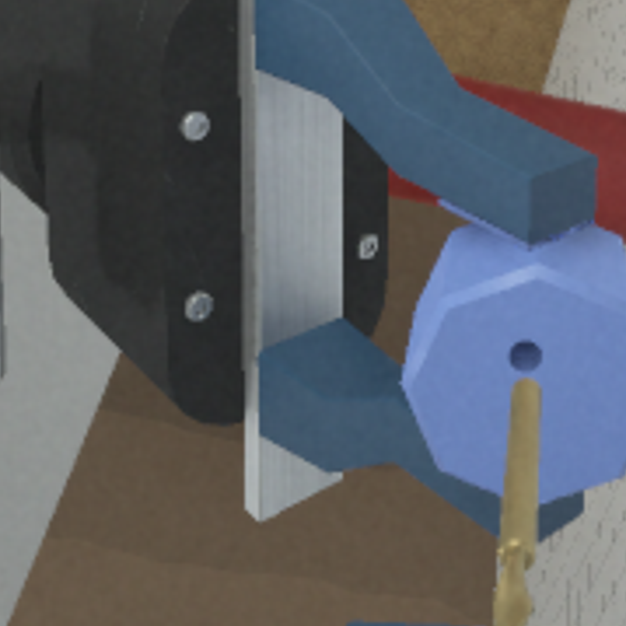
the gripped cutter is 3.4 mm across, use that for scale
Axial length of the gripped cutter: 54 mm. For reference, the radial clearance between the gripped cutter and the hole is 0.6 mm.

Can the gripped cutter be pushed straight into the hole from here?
Not yet. Shift the gripped cutter 10.4 mm to the far side. Then push it straight in.
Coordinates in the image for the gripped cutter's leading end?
(526, 390)
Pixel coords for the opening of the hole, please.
(525, 356)
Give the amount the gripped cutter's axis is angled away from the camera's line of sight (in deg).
34
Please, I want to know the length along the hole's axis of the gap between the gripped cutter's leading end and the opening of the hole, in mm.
23.6
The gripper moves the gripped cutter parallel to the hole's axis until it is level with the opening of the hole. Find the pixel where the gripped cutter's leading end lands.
(527, 283)
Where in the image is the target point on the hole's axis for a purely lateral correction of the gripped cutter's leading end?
(524, 476)
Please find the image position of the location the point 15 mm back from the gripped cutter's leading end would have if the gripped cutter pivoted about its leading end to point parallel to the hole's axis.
(526, 482)
